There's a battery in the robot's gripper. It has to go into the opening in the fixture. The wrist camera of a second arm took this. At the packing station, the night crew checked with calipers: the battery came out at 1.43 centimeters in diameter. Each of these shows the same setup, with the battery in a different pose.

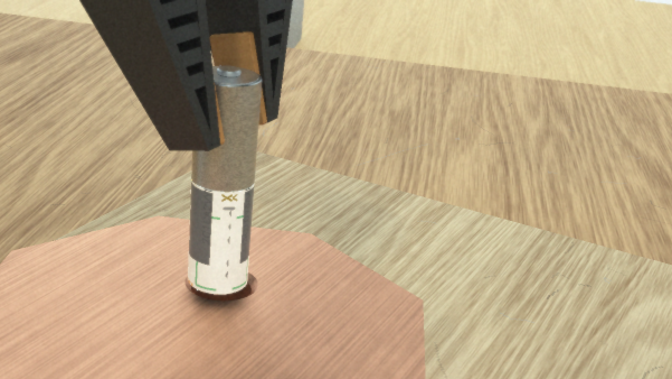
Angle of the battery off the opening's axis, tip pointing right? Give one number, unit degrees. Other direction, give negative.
-1

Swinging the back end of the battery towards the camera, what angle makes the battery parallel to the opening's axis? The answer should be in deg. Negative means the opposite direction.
0

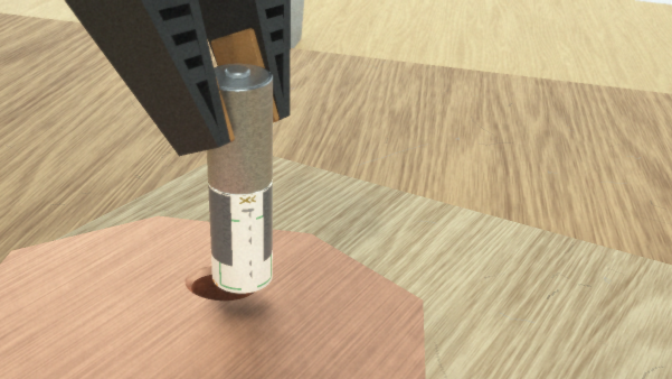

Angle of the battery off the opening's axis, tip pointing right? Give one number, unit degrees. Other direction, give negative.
4

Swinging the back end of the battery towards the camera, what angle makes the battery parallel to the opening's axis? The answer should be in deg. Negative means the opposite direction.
-6

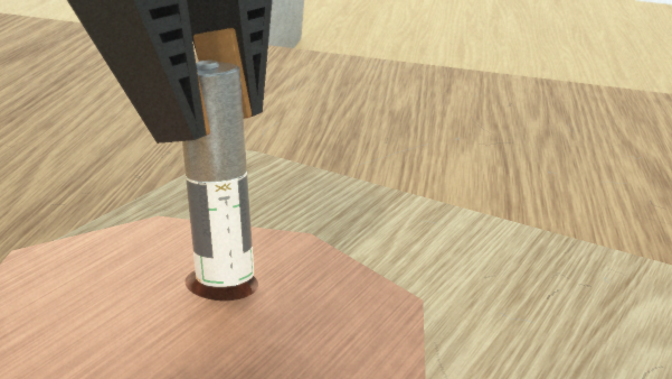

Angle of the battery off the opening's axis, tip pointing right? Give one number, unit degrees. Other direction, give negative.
7

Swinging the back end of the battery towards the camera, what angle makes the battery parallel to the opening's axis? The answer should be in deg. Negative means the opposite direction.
4

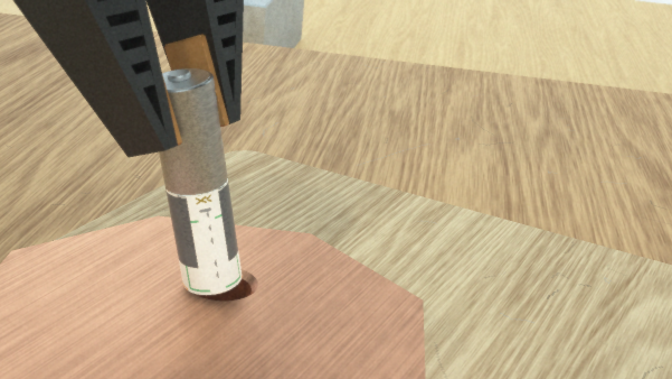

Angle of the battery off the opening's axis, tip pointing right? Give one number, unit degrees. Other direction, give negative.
10

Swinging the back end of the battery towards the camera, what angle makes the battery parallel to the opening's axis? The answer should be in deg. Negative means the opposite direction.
-3

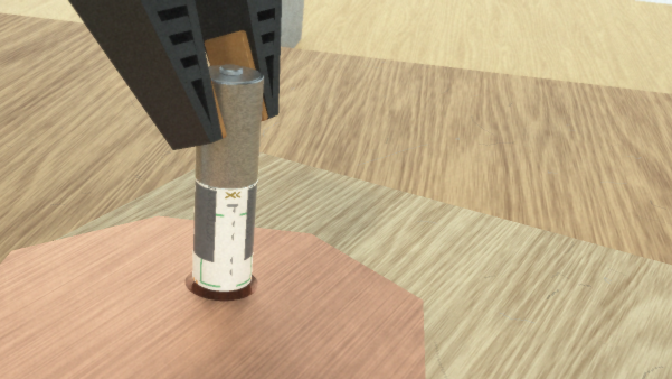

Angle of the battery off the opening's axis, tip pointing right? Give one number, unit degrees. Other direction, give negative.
0

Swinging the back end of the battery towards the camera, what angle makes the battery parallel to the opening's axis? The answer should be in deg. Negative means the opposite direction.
0

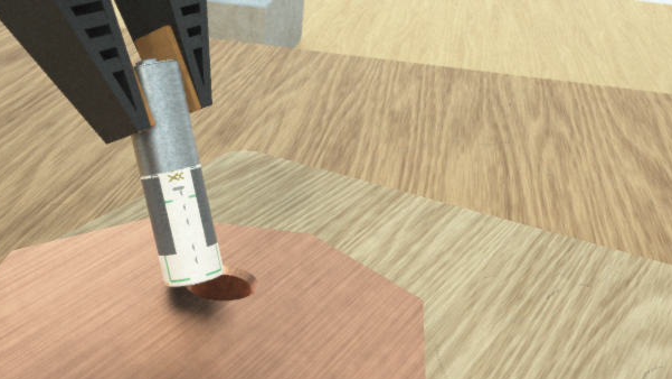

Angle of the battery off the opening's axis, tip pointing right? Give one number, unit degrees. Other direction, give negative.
14

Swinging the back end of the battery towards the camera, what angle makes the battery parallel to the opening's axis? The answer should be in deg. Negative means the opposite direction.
19

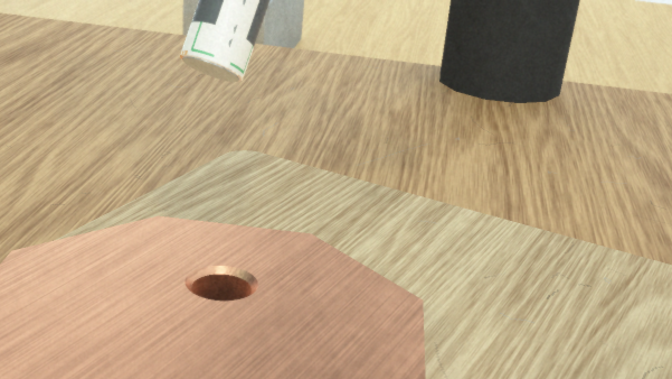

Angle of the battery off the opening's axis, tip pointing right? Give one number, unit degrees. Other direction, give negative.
-17

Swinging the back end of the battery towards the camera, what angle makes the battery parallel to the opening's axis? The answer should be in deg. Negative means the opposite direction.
28

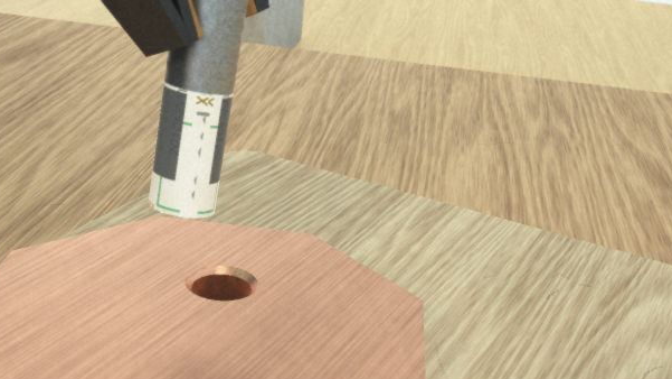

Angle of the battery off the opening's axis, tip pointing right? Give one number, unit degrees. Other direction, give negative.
-7

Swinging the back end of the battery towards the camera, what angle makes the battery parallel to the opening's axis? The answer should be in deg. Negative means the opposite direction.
7
